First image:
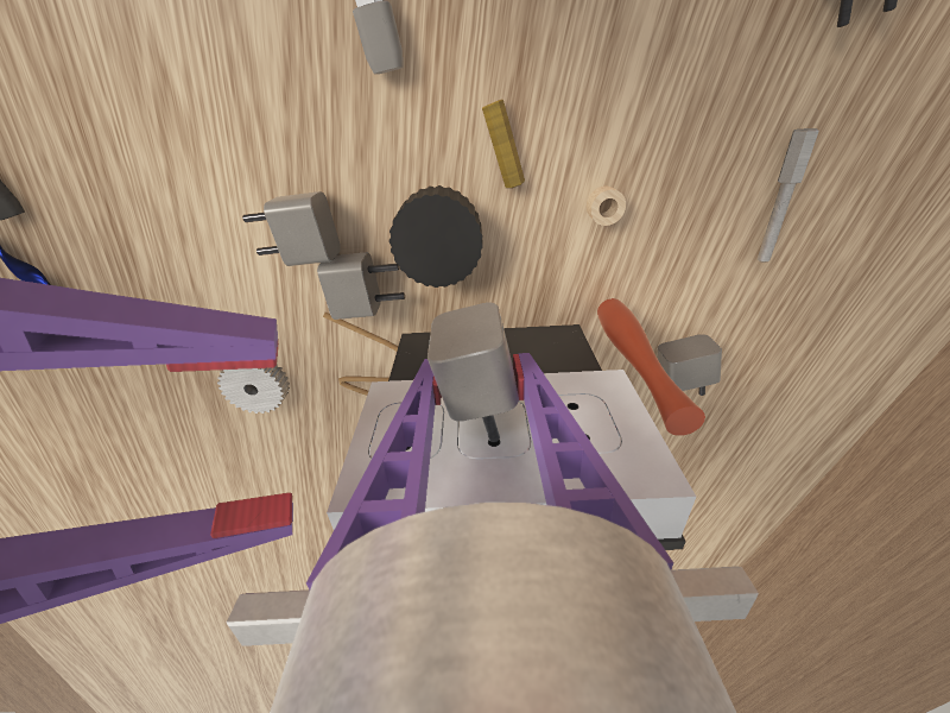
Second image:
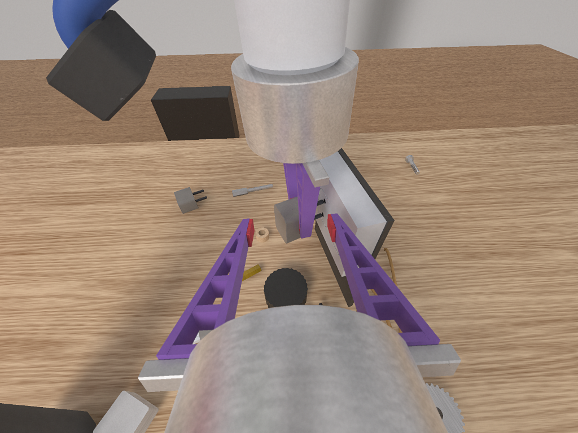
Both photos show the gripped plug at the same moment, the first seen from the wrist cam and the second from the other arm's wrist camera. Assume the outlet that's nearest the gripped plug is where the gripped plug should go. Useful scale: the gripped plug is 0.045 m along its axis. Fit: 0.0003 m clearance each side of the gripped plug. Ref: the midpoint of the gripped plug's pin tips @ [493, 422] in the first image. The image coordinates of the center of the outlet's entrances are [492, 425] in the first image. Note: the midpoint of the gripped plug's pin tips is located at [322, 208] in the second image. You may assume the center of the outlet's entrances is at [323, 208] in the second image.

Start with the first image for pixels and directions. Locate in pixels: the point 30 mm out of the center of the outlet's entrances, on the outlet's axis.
[490, 364]

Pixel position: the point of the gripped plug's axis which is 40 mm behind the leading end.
[468, 340]

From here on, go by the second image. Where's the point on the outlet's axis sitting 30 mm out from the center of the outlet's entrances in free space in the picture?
[293, 214]

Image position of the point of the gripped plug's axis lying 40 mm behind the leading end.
[284, 222]

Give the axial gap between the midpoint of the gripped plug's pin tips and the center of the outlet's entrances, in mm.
1.4 mm

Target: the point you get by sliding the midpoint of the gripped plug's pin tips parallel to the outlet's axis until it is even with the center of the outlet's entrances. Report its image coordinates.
[323, 208]

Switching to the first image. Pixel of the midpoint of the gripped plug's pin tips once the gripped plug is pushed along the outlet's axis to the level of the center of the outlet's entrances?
[493, 425]

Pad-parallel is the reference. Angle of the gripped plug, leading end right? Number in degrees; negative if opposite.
11

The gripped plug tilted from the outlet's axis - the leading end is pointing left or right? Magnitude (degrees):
Right, 11°

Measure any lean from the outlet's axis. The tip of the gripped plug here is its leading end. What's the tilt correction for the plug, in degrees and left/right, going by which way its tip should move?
11° left

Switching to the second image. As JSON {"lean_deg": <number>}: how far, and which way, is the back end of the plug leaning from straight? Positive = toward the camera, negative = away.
{"lean_deg": 7}
